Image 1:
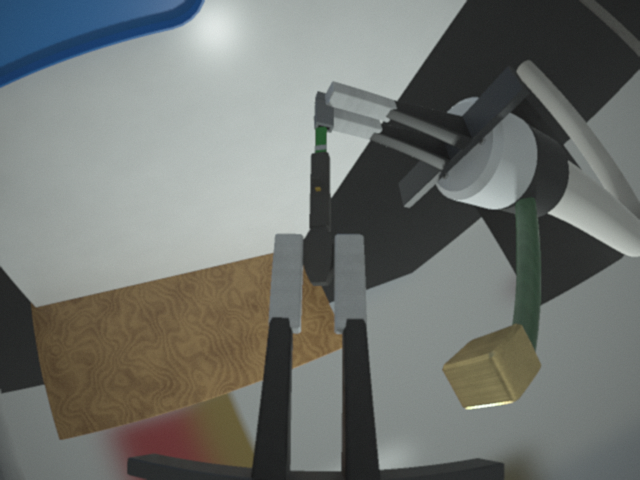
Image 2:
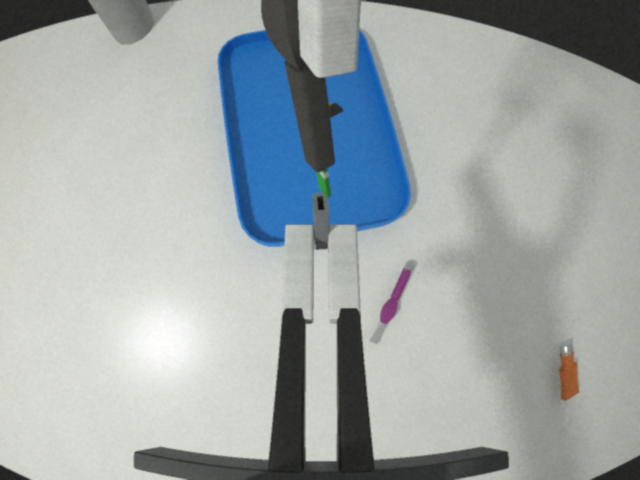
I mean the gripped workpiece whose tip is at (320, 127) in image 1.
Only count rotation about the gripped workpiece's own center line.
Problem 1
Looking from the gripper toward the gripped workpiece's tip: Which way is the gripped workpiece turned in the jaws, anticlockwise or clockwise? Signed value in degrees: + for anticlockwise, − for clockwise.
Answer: 13
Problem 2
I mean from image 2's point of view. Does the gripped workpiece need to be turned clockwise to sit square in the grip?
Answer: Yes
